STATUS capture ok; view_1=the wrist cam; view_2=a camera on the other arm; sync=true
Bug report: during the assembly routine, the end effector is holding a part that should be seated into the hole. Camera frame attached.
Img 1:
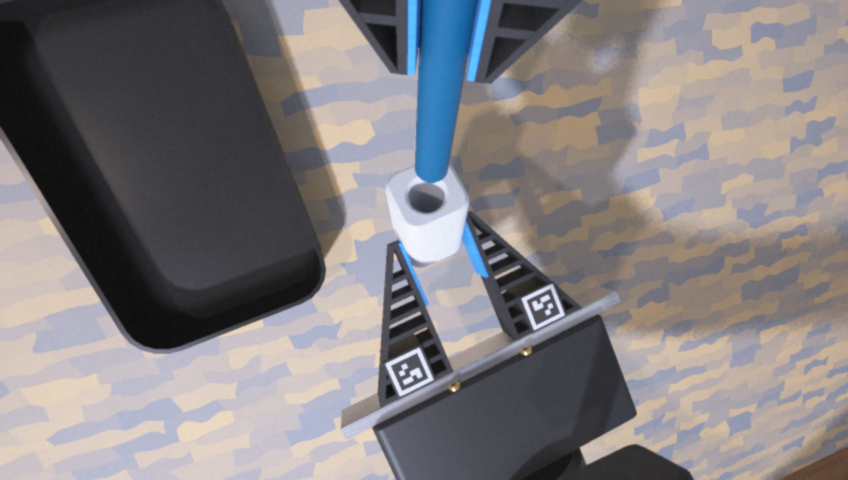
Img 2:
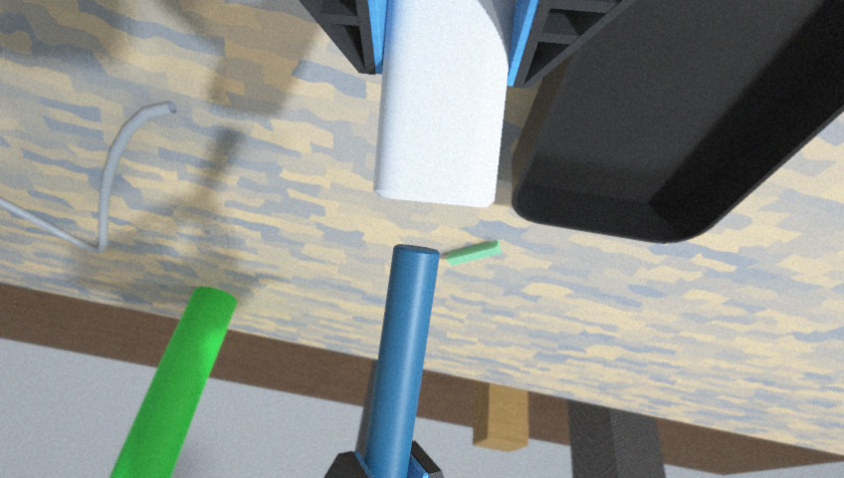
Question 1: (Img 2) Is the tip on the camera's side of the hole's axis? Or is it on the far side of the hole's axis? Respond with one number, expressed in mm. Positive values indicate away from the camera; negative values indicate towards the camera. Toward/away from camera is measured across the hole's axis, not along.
3
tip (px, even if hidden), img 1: (431, 169)
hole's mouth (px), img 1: (426, 194)
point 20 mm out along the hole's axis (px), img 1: (426, 165)
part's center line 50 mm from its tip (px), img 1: (443, 55)
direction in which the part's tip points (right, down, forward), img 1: [-0.04, 0.36, 0.93]
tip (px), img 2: (417, 247)
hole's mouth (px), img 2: (435, 202)
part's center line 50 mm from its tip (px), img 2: (388, 449)
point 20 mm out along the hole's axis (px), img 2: (426, 289)
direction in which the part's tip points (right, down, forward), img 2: [0.14, -0.99, -0.08]
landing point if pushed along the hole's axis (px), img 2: (421, 201)
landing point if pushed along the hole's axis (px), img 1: (431, 184)
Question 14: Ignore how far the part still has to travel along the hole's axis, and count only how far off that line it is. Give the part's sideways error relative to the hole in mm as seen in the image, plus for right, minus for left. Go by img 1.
+2 mm
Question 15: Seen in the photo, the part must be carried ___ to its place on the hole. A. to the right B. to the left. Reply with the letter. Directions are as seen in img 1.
B
